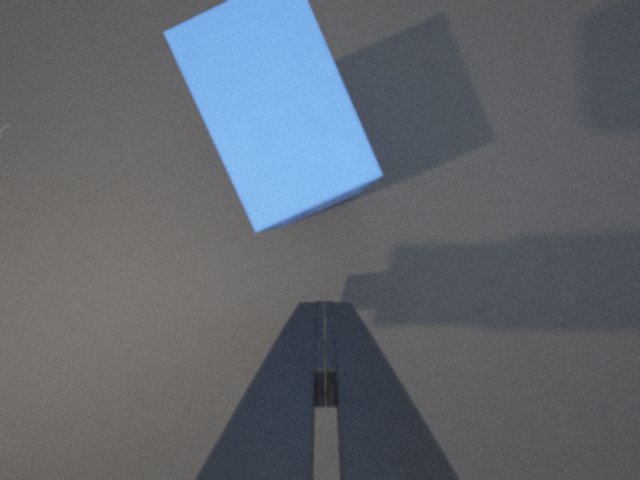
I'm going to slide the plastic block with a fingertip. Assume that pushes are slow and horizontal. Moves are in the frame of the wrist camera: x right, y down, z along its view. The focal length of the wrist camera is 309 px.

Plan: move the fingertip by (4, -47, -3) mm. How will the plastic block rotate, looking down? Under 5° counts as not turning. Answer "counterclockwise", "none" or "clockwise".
counterclockwise

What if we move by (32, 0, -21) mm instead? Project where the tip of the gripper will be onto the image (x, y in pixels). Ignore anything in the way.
(482, 341)
